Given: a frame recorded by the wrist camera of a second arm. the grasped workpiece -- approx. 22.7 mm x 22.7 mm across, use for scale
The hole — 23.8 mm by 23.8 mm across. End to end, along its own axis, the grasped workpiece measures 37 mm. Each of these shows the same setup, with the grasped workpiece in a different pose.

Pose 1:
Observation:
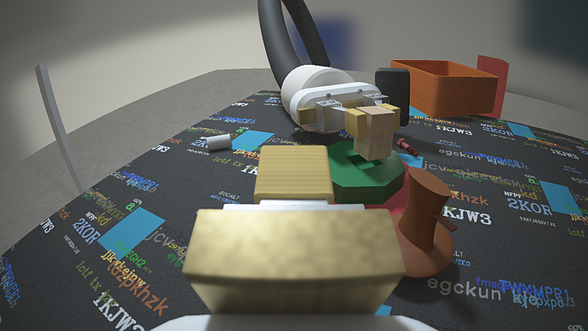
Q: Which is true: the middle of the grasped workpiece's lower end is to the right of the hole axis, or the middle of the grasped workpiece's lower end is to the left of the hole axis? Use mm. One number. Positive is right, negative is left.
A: 5.9
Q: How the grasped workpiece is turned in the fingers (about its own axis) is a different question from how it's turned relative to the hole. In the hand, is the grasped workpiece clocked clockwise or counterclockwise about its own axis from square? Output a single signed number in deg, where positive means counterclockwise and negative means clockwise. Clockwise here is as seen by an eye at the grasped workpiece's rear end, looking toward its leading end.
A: 0
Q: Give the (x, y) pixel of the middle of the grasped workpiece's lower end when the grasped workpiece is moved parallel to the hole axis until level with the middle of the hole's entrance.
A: (371, 160)

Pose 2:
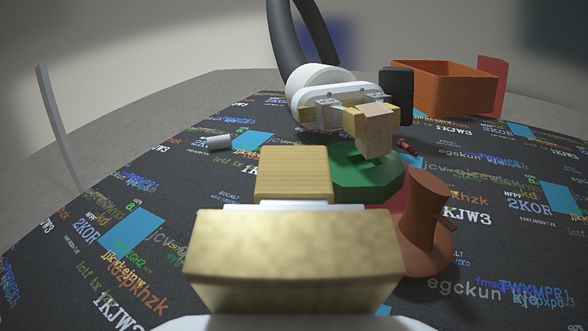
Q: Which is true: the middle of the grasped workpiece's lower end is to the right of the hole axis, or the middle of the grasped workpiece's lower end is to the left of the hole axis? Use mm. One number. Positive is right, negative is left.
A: 6.5
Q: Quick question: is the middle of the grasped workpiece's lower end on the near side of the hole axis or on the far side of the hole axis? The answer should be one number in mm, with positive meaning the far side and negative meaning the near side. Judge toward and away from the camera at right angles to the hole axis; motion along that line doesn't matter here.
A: 3.3
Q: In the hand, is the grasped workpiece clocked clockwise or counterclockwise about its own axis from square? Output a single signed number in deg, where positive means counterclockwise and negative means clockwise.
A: -4
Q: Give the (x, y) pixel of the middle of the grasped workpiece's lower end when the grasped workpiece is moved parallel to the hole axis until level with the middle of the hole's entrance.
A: (372, 159)

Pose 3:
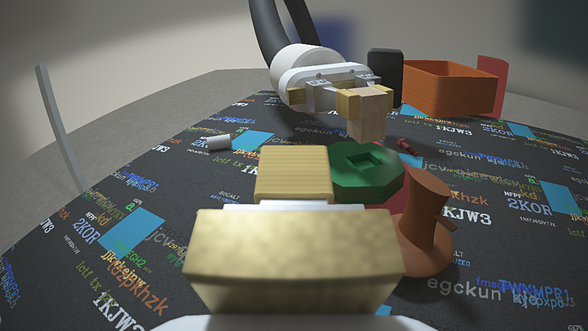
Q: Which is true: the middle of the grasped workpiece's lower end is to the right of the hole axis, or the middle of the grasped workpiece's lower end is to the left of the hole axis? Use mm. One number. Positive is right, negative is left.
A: 0.0
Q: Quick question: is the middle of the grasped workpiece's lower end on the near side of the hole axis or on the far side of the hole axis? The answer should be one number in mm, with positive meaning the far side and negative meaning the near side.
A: 0.0
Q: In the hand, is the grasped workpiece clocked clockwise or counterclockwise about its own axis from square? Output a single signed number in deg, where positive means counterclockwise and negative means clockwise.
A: -4
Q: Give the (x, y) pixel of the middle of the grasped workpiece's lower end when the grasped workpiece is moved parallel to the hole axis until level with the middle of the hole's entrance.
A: (364, 160)

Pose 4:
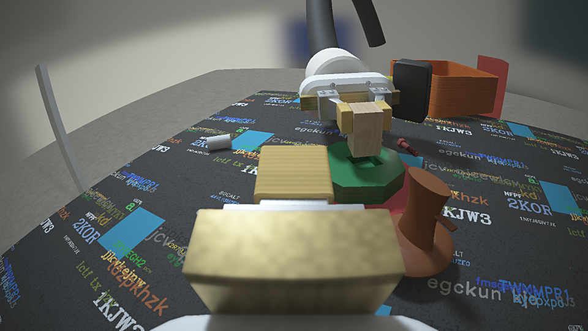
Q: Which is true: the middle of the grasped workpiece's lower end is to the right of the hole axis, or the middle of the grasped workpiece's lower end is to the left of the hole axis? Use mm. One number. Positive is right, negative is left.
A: -1.3
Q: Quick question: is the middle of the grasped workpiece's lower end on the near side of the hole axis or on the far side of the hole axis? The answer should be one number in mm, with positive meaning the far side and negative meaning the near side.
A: 1.8
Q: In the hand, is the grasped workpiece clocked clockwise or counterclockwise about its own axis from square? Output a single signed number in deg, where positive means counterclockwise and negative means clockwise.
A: 0
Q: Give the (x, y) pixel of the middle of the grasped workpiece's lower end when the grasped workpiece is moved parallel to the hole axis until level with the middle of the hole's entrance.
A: (362, 159)

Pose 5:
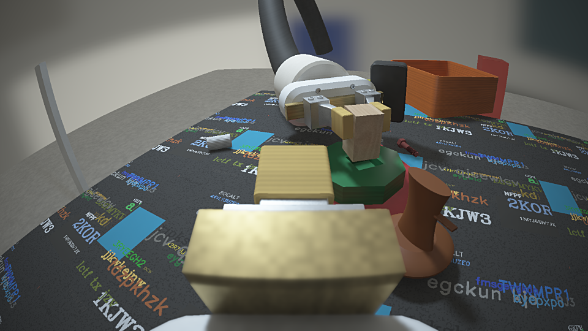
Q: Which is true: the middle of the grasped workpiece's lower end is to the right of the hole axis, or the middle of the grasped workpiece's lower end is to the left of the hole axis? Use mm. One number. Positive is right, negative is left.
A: -3.7
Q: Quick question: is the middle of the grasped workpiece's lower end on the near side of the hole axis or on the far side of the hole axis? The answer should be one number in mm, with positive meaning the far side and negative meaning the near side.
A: -5.7
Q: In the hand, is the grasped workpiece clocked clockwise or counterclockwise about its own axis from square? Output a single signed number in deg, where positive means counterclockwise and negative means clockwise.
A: -6
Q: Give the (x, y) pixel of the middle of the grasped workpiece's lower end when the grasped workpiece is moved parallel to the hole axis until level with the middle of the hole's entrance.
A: (359, 163)

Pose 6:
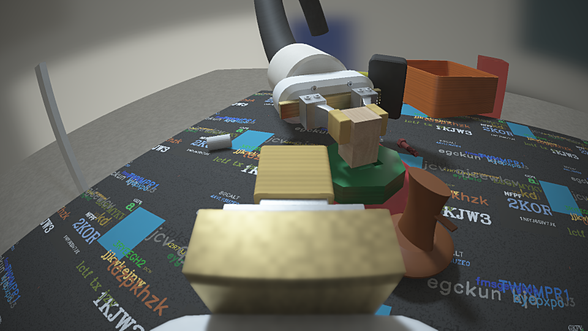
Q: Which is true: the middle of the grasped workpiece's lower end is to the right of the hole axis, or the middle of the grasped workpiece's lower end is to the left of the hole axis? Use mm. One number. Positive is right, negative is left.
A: -6.0
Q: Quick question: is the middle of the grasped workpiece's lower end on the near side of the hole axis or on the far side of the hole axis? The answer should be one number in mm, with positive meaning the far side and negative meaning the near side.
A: -12.0
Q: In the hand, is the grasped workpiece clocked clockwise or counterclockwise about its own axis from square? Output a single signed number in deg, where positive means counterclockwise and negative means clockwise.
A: 0
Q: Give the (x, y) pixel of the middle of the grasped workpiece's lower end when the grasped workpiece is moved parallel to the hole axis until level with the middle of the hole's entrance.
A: (356, 167)

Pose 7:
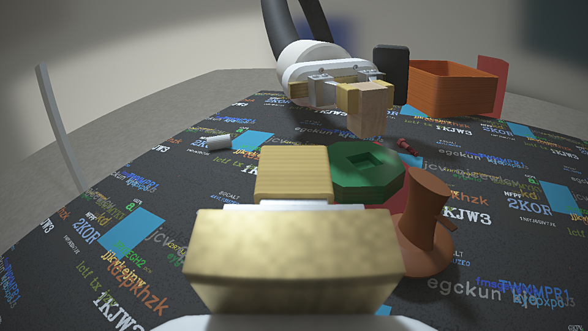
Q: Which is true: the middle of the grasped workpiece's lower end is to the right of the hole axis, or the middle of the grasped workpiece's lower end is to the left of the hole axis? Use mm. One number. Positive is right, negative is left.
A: 0.0
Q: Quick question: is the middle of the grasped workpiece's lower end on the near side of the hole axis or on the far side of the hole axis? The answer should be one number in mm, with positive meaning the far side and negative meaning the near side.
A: 0.0
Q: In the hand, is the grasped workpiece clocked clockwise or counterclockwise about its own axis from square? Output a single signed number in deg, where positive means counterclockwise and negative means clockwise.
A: 0
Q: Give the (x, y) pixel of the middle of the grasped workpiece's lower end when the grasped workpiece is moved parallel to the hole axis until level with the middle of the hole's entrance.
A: (364, 160)

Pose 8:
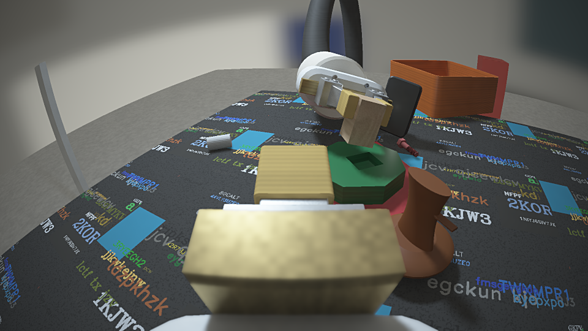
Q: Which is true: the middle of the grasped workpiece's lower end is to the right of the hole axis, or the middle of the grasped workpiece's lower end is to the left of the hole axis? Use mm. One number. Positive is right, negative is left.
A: -8.2
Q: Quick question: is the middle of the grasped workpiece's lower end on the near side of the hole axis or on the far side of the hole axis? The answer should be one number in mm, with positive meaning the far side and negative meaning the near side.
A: 7.7
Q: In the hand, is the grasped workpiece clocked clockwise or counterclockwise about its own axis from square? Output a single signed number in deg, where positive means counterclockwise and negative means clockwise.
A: 0
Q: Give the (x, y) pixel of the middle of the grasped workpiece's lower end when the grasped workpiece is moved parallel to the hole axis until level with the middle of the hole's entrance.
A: (355, 155)
